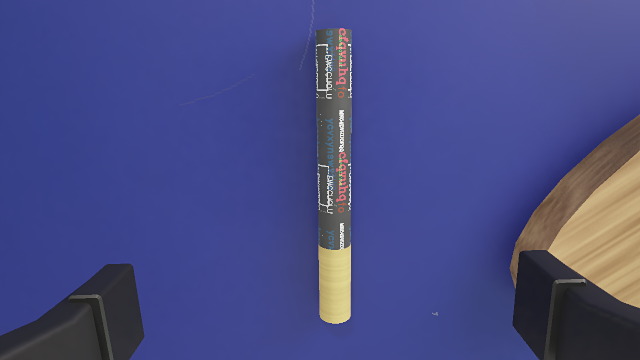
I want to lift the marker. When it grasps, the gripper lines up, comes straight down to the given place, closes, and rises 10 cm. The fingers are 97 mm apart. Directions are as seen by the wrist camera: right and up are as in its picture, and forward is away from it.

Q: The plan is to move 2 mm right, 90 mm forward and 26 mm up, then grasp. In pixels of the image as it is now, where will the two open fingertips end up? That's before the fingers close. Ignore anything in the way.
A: (228, 191) and (428, 184)

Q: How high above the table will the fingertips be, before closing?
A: 7 mm

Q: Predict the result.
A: It's held firmly, and lifts cleanly.
